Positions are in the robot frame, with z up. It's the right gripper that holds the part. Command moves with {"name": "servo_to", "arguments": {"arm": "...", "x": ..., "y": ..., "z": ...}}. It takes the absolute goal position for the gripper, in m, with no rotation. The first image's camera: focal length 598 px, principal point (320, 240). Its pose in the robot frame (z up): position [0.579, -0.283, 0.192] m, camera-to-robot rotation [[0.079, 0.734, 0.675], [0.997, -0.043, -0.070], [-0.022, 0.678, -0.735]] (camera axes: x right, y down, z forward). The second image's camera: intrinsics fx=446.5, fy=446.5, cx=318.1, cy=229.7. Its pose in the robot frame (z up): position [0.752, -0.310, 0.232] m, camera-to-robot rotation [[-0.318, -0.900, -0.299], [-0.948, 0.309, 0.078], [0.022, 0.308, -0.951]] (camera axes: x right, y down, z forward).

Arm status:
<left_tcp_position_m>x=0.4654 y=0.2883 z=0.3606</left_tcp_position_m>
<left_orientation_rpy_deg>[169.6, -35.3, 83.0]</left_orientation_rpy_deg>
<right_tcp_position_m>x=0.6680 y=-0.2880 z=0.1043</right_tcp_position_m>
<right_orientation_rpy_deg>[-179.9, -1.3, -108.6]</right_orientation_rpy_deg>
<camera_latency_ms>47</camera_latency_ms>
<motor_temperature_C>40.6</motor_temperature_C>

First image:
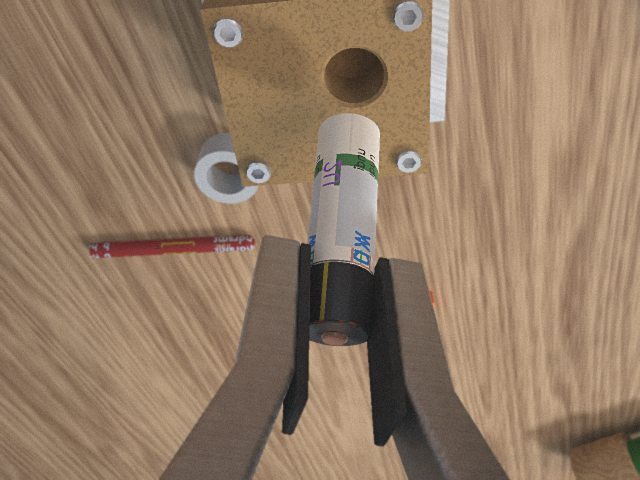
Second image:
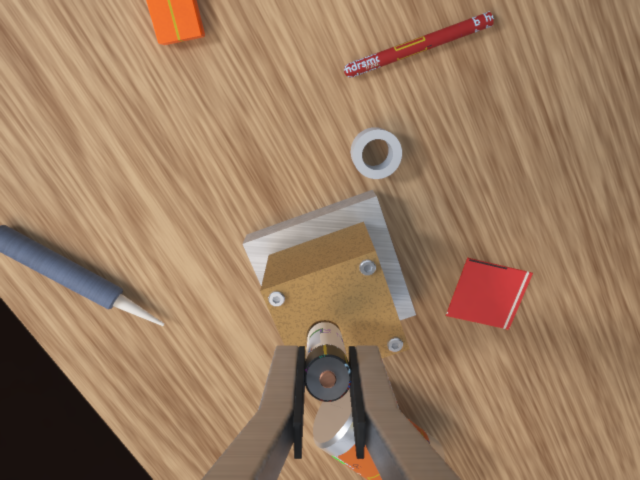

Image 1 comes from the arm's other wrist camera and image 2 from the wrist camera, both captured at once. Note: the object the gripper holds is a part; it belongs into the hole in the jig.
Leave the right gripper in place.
{"name": "servo_to", "arguments": {"arm": "right", "x": 0.6680, "y": -0.2880, "z": 0.1043}}
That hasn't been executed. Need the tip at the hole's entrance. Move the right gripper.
{"name": "servo_to", "arguments": {"arm": "right", "x": 0.6615, "y": -0.2863, "z": 0.0904}}
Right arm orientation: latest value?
[-179.9, -1.3, -108.6]
